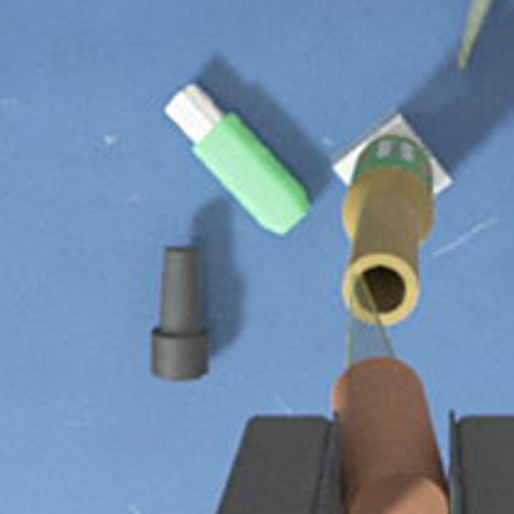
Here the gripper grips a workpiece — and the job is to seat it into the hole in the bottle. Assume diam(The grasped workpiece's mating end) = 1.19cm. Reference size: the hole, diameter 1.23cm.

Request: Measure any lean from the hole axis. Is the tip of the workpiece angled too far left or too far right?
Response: Too far left
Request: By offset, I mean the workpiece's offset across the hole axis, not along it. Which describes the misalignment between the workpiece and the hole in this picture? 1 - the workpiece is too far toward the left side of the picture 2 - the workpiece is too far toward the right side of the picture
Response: 1
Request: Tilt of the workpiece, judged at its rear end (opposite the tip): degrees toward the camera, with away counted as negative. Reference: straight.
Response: -3.7°
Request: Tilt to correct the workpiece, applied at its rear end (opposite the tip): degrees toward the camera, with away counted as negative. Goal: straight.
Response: 3.7°
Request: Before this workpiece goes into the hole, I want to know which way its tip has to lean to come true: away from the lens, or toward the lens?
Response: Away from the lens
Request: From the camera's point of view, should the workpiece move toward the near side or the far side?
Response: Toward the far side.
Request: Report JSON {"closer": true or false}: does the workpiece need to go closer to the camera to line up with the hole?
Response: {"closer": false}
